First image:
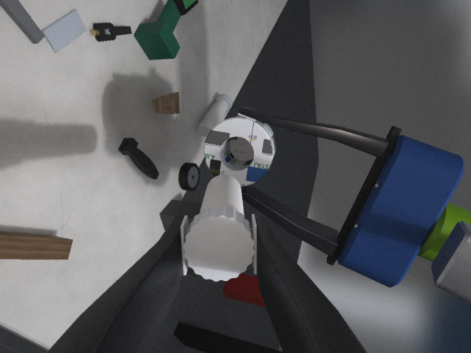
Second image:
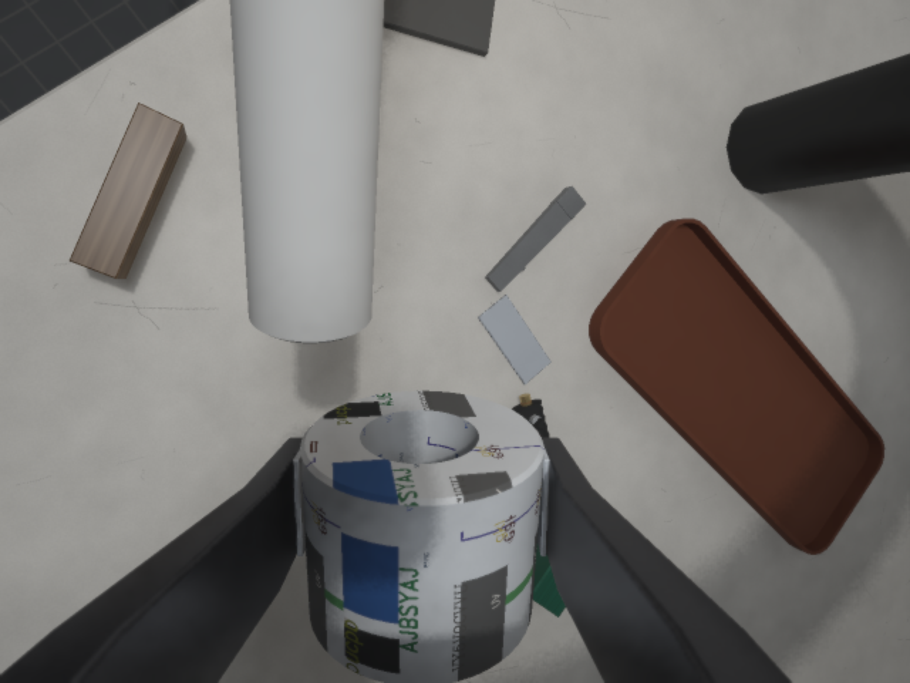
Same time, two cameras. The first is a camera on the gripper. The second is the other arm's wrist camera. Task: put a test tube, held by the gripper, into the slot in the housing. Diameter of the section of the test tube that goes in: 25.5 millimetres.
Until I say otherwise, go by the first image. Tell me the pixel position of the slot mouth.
(236, 153)

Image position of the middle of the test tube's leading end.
(223, 191)

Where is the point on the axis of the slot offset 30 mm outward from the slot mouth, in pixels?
(229, 160)

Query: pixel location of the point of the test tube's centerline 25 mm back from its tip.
(222, 201)

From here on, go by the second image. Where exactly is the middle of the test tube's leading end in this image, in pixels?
(311, 317)

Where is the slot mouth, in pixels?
(419, 434)

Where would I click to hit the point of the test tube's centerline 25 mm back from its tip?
(310, 202)

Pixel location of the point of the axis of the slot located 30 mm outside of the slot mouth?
(421, 309)

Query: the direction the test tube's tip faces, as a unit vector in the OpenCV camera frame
[-0.09, 0.88, 0.46]

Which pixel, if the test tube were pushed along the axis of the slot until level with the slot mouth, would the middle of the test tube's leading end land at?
(316, 439)

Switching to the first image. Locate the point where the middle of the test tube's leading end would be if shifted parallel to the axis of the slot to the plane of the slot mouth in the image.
(231, 181)

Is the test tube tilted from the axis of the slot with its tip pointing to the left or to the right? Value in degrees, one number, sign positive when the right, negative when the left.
-11

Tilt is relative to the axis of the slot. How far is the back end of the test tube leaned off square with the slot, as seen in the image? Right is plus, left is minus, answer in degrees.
11°

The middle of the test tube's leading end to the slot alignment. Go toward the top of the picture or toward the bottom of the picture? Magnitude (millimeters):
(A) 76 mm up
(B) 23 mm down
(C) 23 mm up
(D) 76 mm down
C

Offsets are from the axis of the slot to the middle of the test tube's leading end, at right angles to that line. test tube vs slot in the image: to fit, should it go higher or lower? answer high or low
high

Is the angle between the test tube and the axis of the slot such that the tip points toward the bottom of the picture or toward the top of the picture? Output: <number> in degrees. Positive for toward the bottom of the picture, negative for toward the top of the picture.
1

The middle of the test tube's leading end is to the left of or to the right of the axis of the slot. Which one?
left
